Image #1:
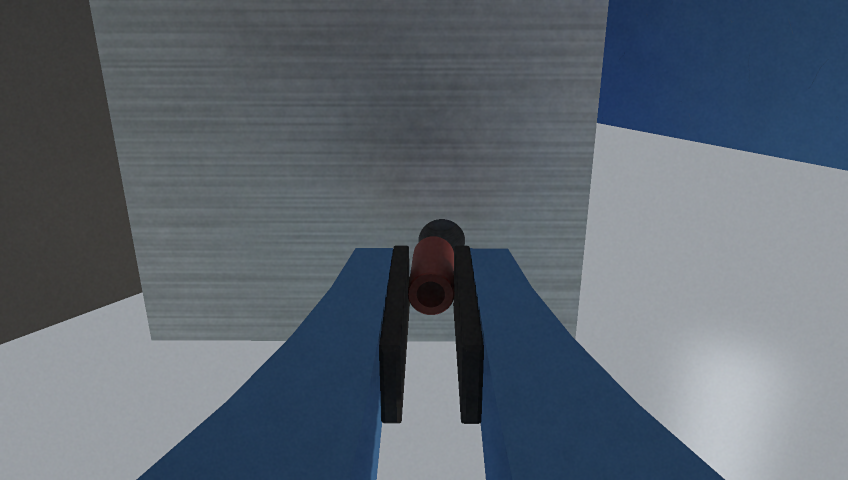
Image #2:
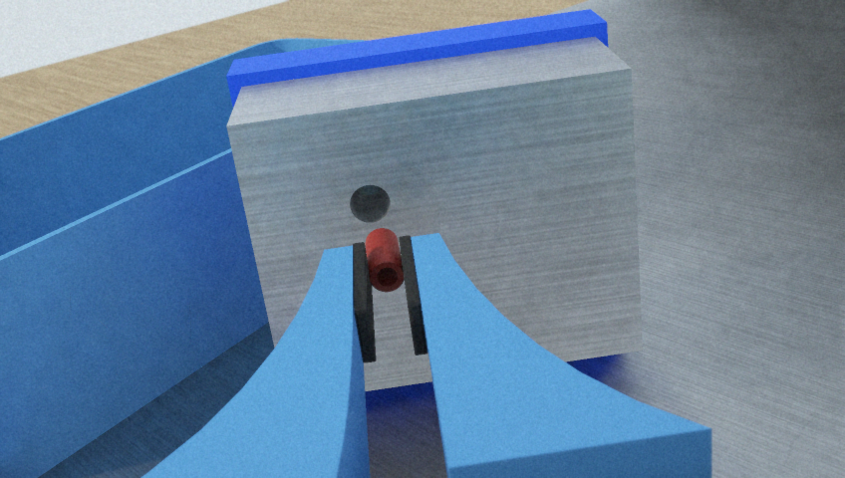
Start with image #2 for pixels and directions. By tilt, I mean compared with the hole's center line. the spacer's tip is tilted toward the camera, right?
yes

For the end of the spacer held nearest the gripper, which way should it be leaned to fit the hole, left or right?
left

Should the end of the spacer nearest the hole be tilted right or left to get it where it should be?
right

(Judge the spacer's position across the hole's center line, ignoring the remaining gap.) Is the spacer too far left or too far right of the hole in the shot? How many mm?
Right, 2 mm

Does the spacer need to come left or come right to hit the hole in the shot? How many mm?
Left, 2 mm

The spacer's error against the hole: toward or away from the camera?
Away
